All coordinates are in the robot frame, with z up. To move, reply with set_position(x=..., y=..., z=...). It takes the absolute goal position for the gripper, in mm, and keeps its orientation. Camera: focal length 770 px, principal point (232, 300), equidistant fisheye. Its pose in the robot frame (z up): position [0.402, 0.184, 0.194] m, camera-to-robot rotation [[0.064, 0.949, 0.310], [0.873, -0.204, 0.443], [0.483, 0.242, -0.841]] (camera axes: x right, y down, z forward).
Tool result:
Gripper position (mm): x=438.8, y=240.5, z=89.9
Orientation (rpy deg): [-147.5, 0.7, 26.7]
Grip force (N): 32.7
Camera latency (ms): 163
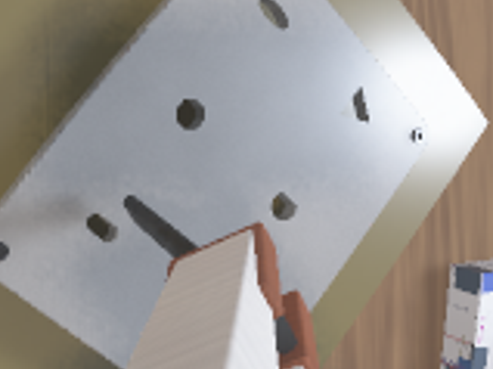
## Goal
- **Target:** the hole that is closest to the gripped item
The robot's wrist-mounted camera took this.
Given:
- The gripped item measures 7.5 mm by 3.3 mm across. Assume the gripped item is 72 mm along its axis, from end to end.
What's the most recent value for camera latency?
163 ms
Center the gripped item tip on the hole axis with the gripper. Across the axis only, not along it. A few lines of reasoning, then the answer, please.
Now at x=438.8, y=240.5, z=89.9
Move by x=4.9, y=-5.2, z=0.0
x: 438.8 + 4.9 = 443.7
y: 240.5 - 5.2 = 235.3
z: 89.9 + 0.0 = 89.9
=> set_position(x=443.7, y=235.3, z=89.9)
